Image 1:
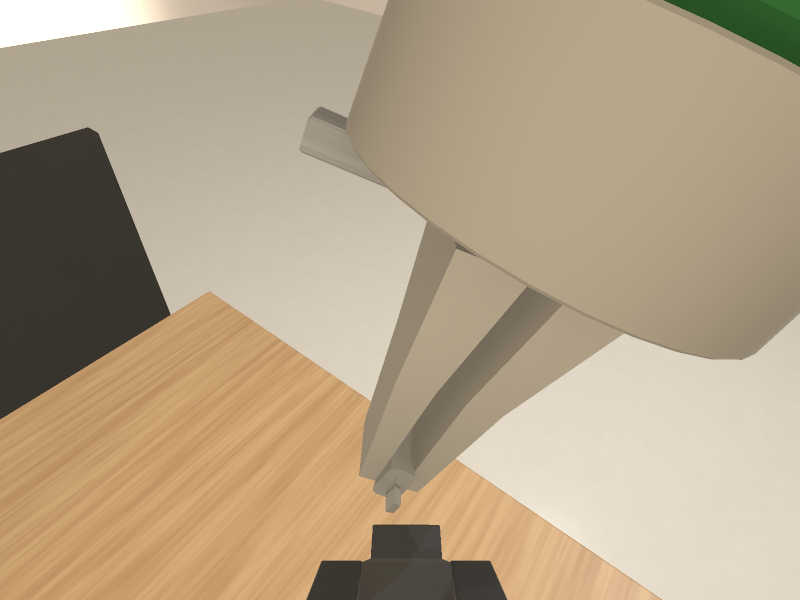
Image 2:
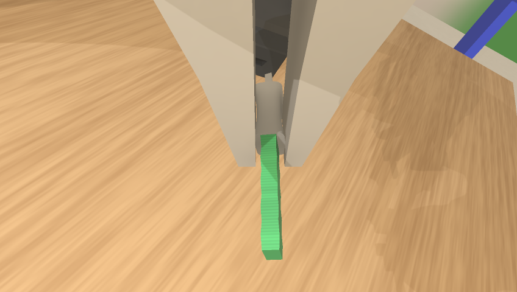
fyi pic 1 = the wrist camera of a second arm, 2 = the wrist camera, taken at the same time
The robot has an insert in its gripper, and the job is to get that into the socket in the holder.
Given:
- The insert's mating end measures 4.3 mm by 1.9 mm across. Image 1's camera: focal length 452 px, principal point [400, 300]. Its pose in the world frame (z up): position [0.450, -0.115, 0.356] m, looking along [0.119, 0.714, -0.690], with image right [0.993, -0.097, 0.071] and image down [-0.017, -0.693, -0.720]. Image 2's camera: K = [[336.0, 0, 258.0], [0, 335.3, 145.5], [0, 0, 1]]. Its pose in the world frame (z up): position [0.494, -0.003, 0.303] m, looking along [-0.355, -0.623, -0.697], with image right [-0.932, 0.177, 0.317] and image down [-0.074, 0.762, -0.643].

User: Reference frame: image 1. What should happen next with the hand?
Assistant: Turn the insert 59° anticlockwise, as seen from its rear end. Shift the insert 2.9 mm to the right and 1.2 mm away from the viewer. Then guide it straight in.
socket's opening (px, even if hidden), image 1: [406, 538]
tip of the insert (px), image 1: [393, 508]
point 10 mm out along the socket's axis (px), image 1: [406, 496]
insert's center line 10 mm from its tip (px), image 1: [394, 470]
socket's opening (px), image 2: [257, 61]
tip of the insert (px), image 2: [268, 77]
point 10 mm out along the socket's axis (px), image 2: [257, 88]
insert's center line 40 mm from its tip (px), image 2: [271, 219]
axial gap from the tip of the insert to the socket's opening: 6.2 mm
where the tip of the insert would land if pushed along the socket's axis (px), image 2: [268, 61]
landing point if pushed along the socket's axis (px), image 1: [392, 535]
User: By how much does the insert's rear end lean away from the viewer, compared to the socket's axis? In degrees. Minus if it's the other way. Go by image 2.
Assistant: 0
